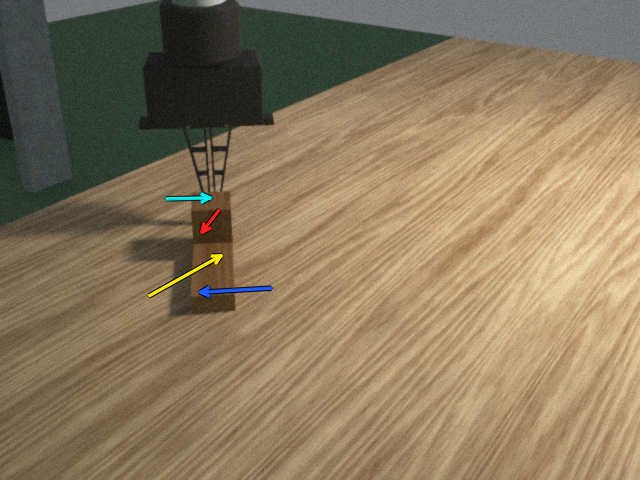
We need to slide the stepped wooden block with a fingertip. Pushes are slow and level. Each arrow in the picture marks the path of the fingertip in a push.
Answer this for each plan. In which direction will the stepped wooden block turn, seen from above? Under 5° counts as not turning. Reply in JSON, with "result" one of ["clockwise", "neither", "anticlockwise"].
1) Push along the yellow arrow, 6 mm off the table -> {"result": "anticlockwise"}
